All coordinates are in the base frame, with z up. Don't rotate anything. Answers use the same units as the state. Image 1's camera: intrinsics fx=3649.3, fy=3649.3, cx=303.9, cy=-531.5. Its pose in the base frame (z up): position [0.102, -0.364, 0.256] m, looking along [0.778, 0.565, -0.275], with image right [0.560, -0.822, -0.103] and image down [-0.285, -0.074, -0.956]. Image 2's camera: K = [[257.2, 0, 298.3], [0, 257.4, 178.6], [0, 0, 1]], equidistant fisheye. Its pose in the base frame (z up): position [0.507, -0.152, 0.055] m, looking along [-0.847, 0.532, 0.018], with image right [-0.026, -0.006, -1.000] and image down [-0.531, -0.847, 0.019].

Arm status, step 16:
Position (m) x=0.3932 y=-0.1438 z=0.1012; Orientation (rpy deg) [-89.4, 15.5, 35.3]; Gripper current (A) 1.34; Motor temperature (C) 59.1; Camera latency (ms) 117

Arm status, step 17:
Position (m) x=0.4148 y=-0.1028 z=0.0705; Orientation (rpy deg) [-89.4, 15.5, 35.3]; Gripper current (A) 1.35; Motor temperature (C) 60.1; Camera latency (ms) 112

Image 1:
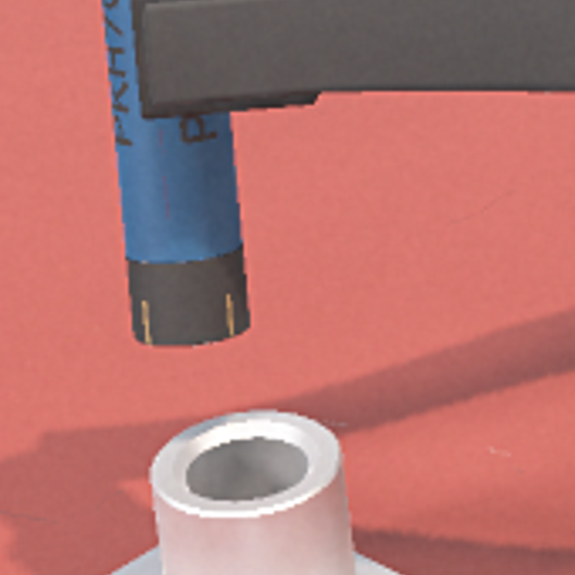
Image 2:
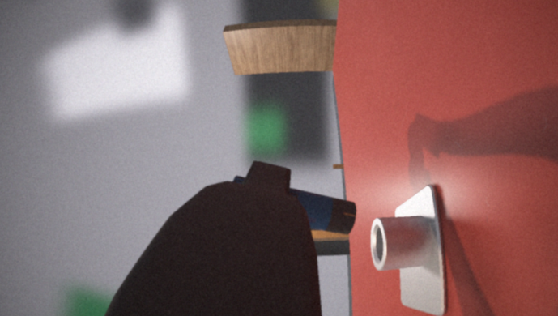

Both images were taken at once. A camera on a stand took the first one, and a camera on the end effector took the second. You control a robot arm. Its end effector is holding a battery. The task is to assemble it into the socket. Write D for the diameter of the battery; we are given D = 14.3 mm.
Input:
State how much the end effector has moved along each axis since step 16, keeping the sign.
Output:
x=0.0216 y=0.0410 z=-0.0307
